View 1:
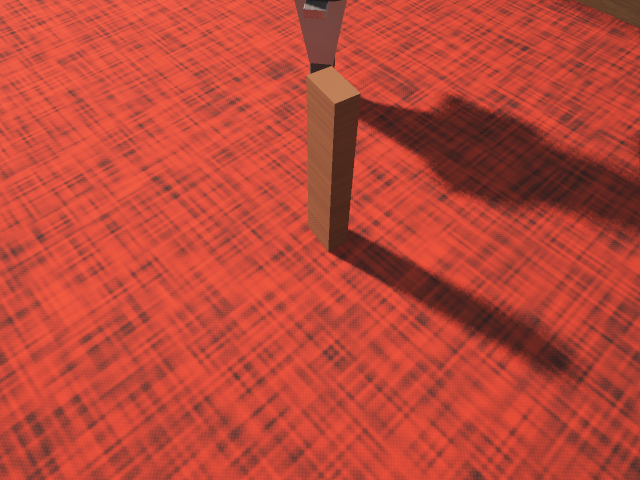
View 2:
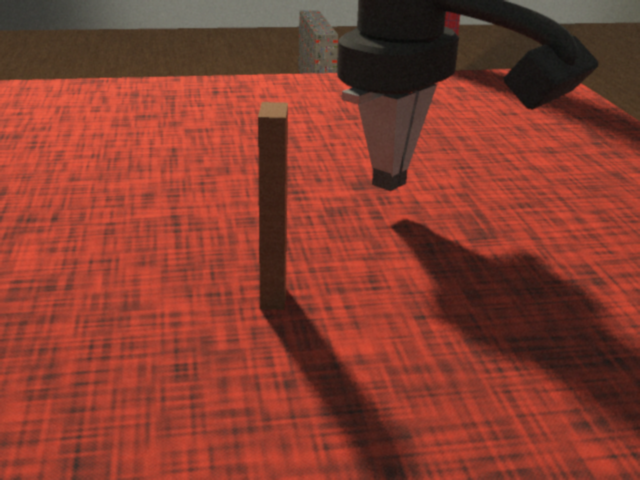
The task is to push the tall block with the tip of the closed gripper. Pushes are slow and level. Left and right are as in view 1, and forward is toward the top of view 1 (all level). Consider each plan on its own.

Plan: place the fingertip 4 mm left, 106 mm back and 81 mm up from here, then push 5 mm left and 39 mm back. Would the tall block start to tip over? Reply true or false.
true

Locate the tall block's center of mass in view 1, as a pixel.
[329, 171]

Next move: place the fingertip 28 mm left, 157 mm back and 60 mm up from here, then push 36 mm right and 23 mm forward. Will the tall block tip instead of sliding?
Yes

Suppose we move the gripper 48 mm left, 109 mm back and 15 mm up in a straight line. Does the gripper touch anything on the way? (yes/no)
no
